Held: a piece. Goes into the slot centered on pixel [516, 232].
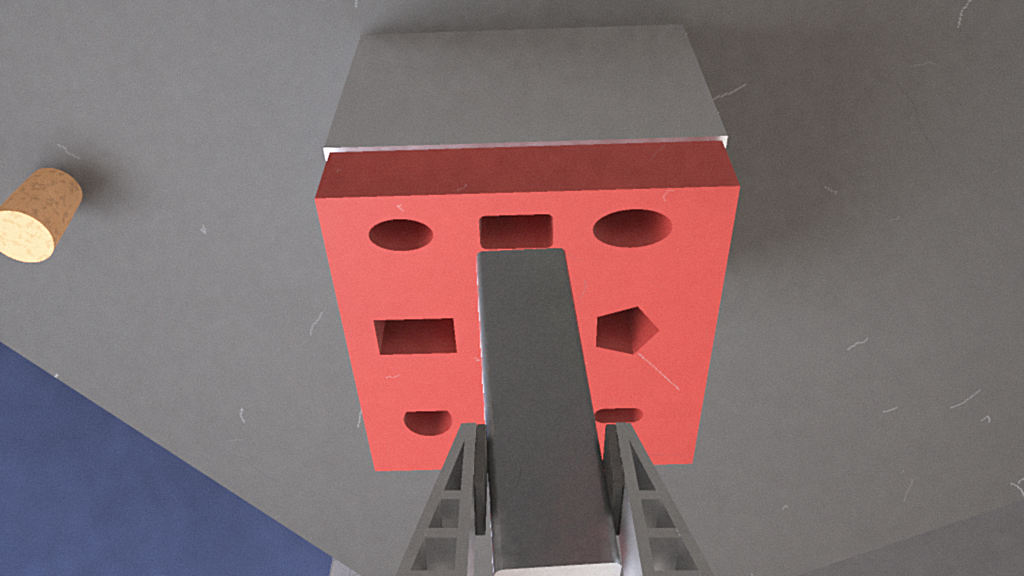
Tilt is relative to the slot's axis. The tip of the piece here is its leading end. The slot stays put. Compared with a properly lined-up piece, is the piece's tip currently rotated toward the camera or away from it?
The tip is rotated 3° toward the camera.
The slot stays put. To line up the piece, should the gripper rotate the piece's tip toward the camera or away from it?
Rotate the tip 3° away from the camera.
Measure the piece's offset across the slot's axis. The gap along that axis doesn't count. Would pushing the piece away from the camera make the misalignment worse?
No
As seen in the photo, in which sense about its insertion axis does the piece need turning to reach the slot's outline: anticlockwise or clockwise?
anticlockwise
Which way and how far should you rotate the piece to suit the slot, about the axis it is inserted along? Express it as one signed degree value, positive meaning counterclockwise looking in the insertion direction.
+2°
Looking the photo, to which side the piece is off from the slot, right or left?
Right
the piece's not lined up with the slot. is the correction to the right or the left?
to the left
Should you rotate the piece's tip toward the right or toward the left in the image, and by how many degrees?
Toward the right, 4°
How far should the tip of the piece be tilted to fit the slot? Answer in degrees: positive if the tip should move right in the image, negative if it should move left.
+4°
